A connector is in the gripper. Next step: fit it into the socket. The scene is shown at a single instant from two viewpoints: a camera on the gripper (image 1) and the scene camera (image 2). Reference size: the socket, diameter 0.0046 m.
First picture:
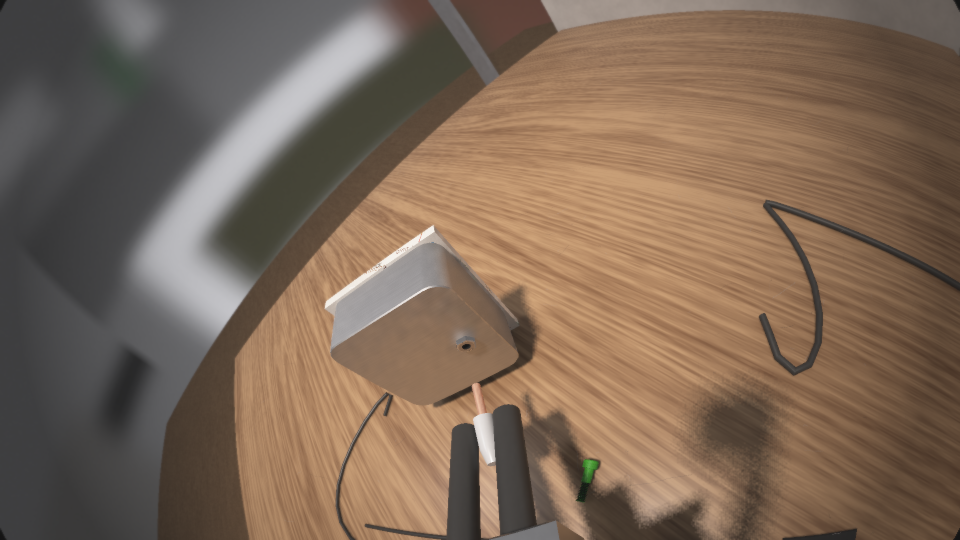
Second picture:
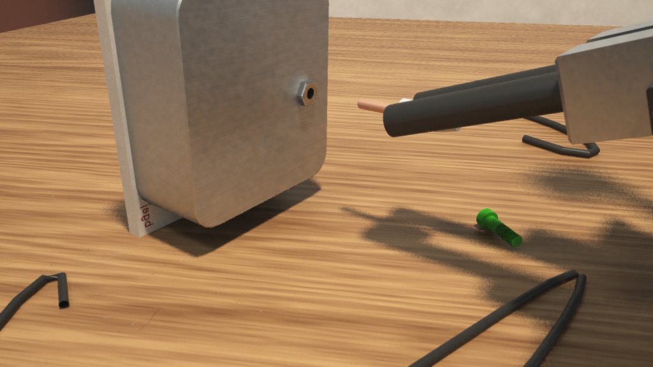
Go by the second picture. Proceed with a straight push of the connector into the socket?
Yes. It's lined up and straight, so slide it straight in.
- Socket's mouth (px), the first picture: x=466, y=346
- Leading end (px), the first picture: x=475, y=384
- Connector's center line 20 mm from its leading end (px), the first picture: x=484, y=422
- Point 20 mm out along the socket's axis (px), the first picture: x=473, y=379
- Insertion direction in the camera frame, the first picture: [-0.20, -0.63, 0.75]
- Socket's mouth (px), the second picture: x=310, y=93
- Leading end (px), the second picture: x=359, y=103
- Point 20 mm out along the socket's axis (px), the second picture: x=352, y=102
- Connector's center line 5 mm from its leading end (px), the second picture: x=370, y=105
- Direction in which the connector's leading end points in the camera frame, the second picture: [-0.81, -0.24, 0.53]
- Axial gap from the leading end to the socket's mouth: 23.0 mm
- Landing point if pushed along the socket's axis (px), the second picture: x=310, y=93
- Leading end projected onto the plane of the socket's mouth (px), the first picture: x=466, y=346
